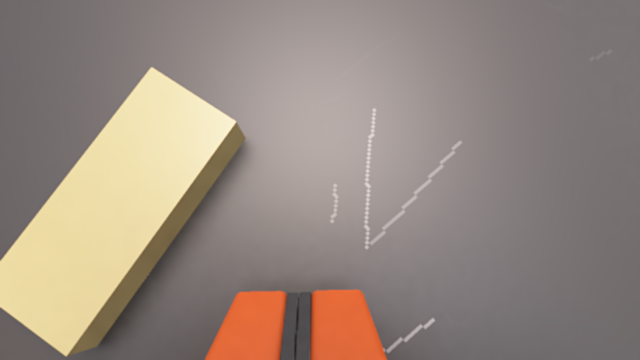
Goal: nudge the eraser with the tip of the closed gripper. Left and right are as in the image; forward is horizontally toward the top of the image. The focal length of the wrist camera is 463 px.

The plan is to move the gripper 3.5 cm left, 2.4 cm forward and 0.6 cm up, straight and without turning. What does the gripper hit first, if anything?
The eraser
